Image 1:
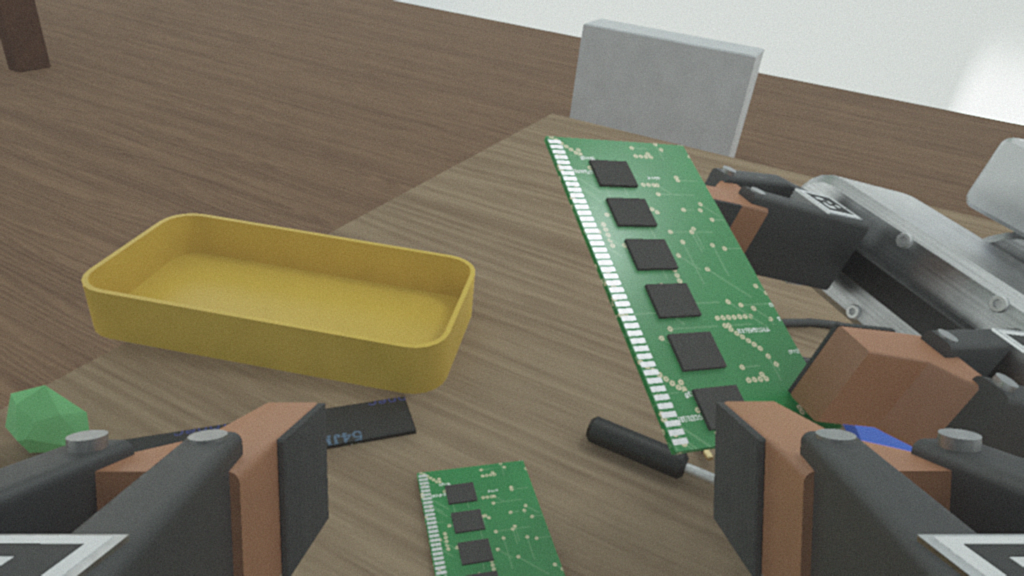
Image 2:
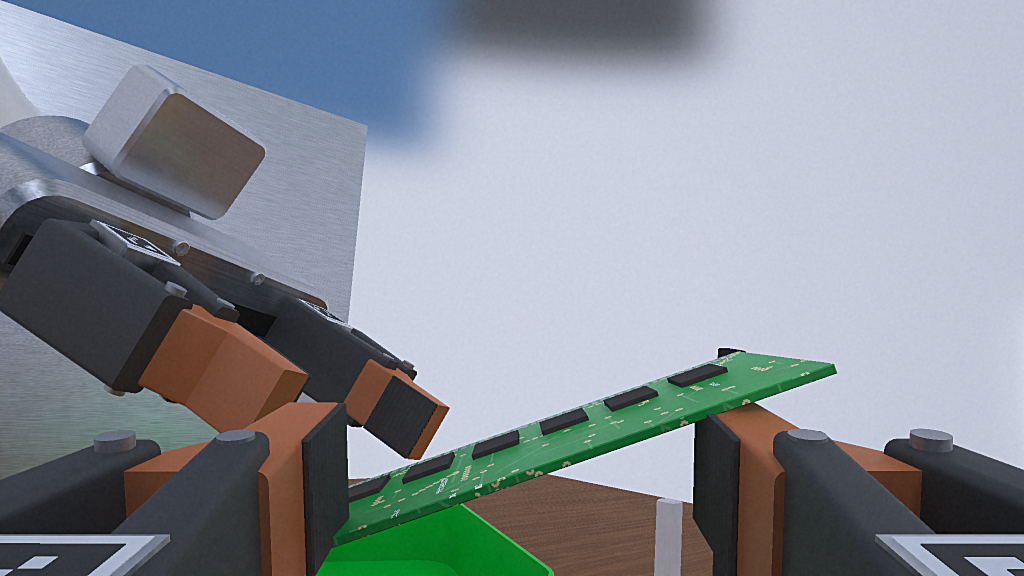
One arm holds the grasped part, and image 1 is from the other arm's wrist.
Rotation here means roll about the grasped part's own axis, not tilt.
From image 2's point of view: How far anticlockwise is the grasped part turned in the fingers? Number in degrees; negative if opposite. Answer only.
19

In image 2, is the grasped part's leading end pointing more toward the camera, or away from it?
Away

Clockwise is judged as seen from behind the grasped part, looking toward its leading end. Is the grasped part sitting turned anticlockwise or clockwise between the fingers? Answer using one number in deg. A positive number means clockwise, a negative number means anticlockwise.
-19

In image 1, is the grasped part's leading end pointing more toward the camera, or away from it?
Toward

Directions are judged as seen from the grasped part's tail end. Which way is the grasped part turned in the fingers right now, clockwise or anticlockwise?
Anticlockwise
